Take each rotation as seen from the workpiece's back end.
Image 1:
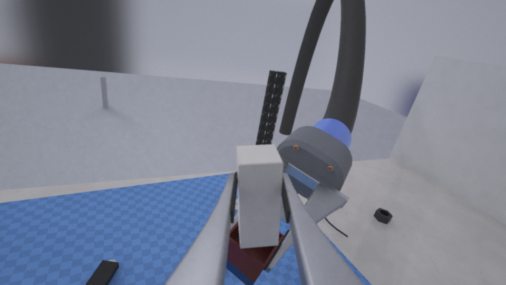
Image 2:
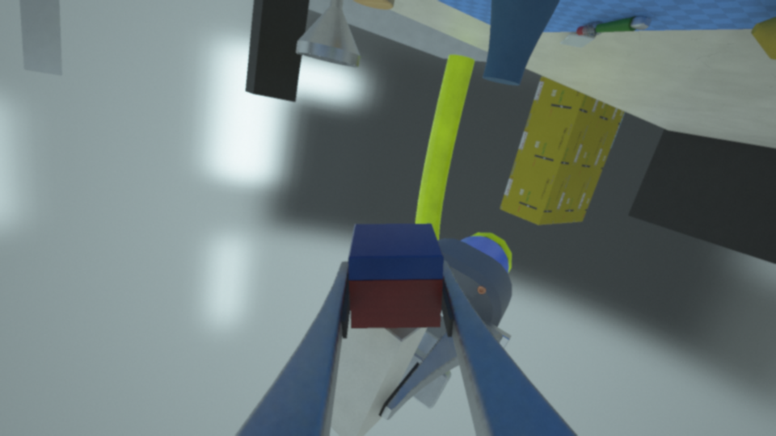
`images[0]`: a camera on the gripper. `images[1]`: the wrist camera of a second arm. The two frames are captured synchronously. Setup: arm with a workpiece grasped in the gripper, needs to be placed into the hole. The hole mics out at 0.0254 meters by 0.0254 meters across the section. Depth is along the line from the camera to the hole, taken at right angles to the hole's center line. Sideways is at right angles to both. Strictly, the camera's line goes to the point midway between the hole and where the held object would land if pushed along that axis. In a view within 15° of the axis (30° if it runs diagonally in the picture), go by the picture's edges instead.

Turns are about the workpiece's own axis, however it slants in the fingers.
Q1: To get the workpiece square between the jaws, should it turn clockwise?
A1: yes
